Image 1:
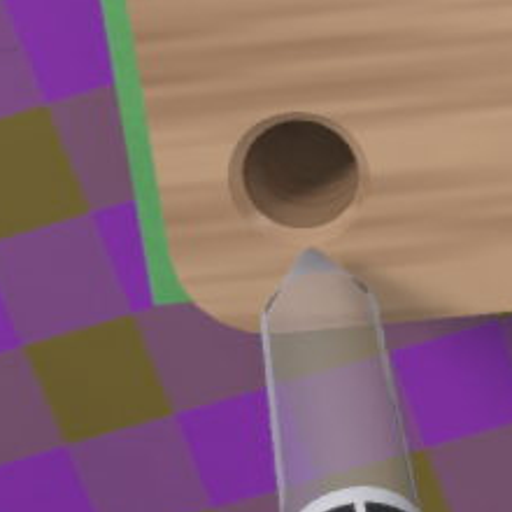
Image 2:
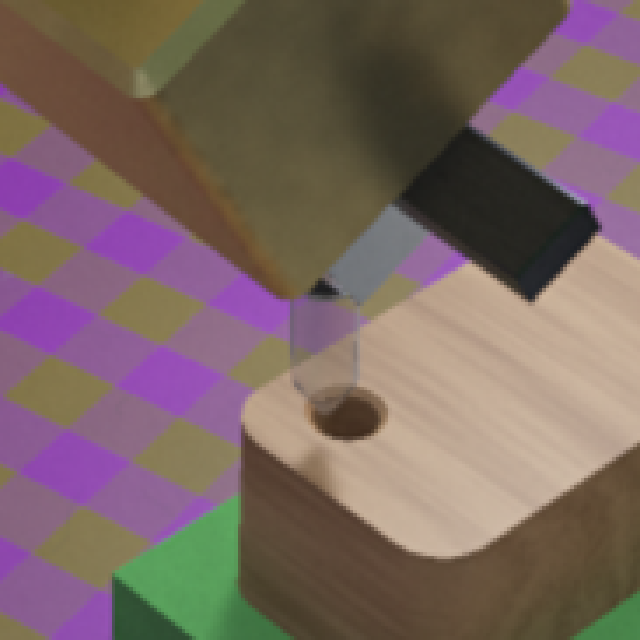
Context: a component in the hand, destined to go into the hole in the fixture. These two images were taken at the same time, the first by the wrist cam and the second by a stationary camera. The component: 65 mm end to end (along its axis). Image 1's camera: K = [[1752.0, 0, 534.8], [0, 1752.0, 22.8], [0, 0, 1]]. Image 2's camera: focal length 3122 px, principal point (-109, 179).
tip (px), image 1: (311, 259)
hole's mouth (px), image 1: (299, 179)
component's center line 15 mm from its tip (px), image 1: (329, 376)
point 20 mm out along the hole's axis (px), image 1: (267, 280)
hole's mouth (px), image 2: (346, 412)
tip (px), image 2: (324, 407)
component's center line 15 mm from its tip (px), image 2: (324, 346)
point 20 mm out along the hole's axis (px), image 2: (352, 303)
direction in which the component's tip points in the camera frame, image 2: [0.11, 0.60, 0.79]
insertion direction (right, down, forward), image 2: [0.04, 0.80, 0.60]
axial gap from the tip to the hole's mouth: 5 mm
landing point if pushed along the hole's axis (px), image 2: (323, 432)
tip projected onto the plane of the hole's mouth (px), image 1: (317, 237)

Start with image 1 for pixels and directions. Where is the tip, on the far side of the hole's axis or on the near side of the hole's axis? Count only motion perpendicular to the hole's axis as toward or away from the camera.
far side

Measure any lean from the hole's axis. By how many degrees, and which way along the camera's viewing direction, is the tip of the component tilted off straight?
8° toward the camera

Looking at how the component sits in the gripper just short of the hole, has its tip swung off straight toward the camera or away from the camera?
Its tip has swung 8° toward the camera.

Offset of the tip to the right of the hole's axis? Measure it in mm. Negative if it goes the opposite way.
+3

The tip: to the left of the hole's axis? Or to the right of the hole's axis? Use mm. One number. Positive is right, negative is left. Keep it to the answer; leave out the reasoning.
+3

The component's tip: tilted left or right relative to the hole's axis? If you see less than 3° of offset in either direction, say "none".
left

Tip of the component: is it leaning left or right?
Left.

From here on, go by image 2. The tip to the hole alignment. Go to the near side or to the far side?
far side

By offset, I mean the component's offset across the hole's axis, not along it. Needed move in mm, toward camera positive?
-4 mm
